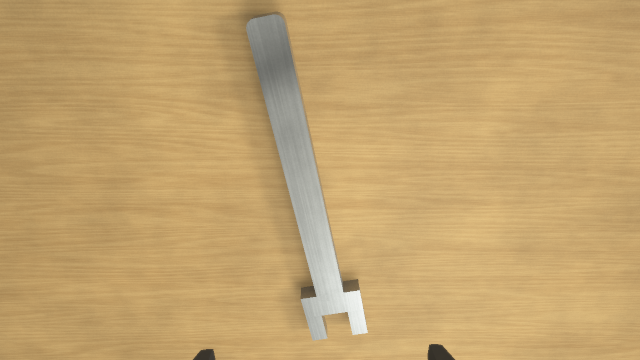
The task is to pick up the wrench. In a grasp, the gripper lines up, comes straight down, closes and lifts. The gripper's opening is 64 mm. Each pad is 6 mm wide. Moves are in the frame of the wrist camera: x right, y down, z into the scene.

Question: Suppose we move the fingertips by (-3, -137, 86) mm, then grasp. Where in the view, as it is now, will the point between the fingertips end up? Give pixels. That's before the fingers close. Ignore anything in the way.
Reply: (315, 14)

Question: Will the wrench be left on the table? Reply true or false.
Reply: true

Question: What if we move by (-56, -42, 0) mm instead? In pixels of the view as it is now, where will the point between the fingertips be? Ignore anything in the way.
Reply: (134, 211)

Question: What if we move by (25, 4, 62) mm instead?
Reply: (375, 302)

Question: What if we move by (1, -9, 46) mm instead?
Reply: (324, 283)

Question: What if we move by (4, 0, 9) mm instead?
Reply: (333, 340)

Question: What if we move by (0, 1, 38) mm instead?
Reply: (321, 313)
